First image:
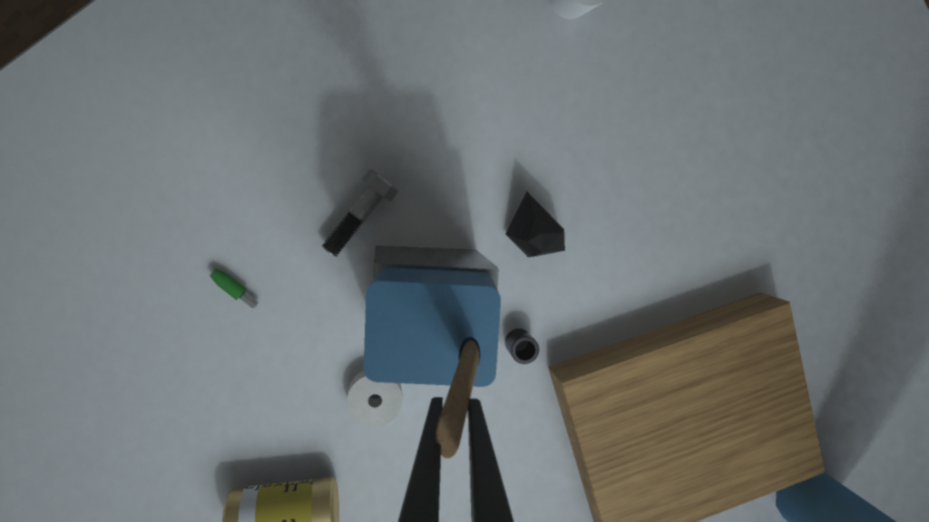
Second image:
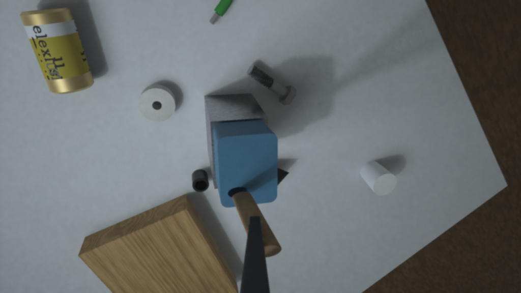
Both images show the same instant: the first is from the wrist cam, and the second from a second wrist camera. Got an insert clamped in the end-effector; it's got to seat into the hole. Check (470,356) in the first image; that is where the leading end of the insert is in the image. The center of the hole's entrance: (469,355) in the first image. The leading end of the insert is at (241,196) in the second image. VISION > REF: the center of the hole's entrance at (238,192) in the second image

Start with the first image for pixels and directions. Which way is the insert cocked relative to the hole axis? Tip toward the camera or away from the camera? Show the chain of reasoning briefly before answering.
If it were straight, the insert would be seen about 18° from end-on
It's seen about 17° from end-on
Its back end leans 18 - 17 = 1° toward the camera, so its tip points away from the camera
Final answer: away
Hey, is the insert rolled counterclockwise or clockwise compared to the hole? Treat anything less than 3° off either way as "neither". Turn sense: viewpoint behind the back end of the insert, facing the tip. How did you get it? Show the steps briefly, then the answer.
Across its tip, its midline runs from (463,356) to (477,357)
Matched to the hole, that would run from (463,356) to (477,357)
So it's rolled about 0°
Final answer: neither
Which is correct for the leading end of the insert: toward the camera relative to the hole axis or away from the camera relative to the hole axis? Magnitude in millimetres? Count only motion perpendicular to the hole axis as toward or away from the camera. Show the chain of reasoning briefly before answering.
The first image: tip at (470,356), hole at (469,355)
The second image: tip at (241,196), hole at (238,192)
Let g be the gap along the axis, d the offset away from the first image's camera, and s the offset to the right in the first image
s ≈ 0.4 mm
In the first image it looks 0.7 mm out along the axis: 0.3 g + 0.95 d = 0.7
In the second image it looks 3.5 mm out along the axis: 0.48 g - 0.08 d + 0.87 s = 3.5
Solving: g = 6.4 mm, d = -1.3 mm
Final answer: toward, 1.3 mm
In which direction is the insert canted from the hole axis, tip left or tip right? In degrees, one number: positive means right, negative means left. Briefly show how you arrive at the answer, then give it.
Tip at (470,356)
50 mm back along its center line: (458,398)
If it were straight, that would be at (475,401)
The difference has a component of 16.6 px left
At about 2.88 px/mm, that's 16.6 / 2.88 = 5.8 mm
Its back end leans asin(5.8 / 50) = 7° that way, so its tip points right
Final answer: 7
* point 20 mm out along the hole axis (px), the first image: (471,370)
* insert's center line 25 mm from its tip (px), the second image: (248,209)
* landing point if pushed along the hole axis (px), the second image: (240,192)
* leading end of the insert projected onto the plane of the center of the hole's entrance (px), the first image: (469,352)
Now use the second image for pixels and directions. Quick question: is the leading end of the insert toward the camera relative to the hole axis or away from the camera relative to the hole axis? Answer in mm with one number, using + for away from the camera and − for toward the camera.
0.5
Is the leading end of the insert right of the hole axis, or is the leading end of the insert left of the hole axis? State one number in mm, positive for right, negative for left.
1.3
